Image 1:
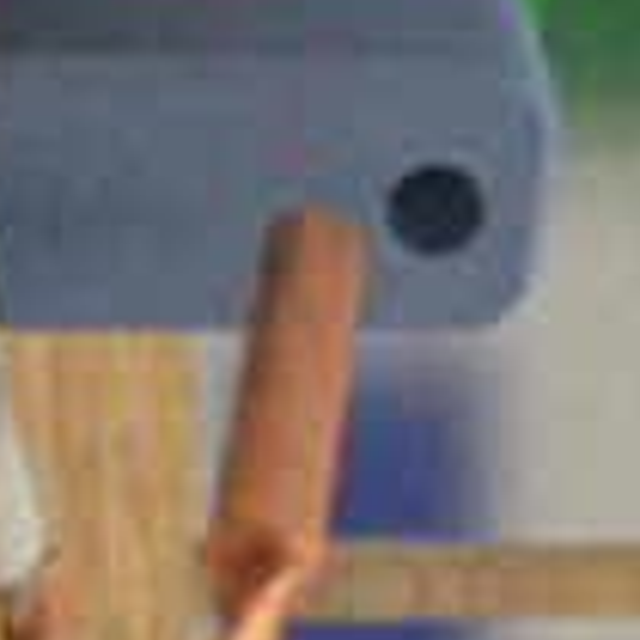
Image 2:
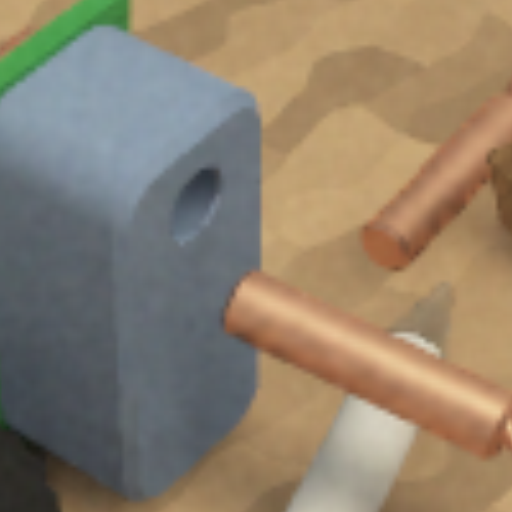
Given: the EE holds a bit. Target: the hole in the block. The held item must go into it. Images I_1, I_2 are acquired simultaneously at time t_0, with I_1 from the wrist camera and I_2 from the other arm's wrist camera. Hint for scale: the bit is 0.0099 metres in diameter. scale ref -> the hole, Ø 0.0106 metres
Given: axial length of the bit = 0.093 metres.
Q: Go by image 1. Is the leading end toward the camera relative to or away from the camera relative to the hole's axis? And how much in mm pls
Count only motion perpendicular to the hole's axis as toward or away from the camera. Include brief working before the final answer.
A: Image 1: leading end at [314, 241], hole at [432, 213]
Image 2: leading end at [235, 298], hole at [196, 204]
Let g be the gap along the axis, d the offset away from image 1's camera, and s the offset to the right in image 1
s ≈ -12.4 mm
In image 1 it looks 0.6 mm out along the axis: 0.51 g + 0.86 d + 0.07 s = 0.6
In image 2 it looks 10.9 mm out along the axis: 0.88 g + 0.26 d - 0.4 s = 10.9
Solving: g = 7.6 mm, d = -2.8 mm
Answer: Toward, 2.8 mm
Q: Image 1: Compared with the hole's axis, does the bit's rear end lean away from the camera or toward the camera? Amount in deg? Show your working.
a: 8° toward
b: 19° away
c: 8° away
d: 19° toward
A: Leading end at [314, 241]
30 mm back along its center line: [277, 464]
If it were straight, that would be at [322, 426]
The difference has a component of 37.6 px away from the camera
At about 8.92 px/mm, that's 37.6 / 8.92 = 4.2 mm
Its rear end leans asin(4.2 / 30) = 8° that way, so its leading end points toward the camera
Answer: c
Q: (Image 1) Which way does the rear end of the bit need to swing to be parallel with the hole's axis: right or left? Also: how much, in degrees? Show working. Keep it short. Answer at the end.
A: Leading end at [314, 241]
30 mm back along its center line: [277, 464]
If it were straight, that would be at [322, 426]
The difference has a component of 50.7 px left
At about 11.33 px/mm, that's 50.7 / 11.33 = 4.5 mm
Its rear end leans asin(4.5 / 30) = 9° that way, so its leading end points right
Answer: Right, 9°
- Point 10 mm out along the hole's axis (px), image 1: [440, 264]
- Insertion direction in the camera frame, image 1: [-0.02, -0.72, 0.70]
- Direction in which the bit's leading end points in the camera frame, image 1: [0.11, -0.81, 0.57]
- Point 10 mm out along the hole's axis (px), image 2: [254, 234]
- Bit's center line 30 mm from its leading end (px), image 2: [427, 391]
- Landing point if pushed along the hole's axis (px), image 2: [192, 275]
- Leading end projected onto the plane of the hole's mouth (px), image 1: [313, 203]
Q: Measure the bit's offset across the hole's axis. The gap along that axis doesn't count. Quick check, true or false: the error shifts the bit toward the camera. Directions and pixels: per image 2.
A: False
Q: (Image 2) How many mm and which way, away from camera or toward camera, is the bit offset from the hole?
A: 9.0 mm away from the camera.
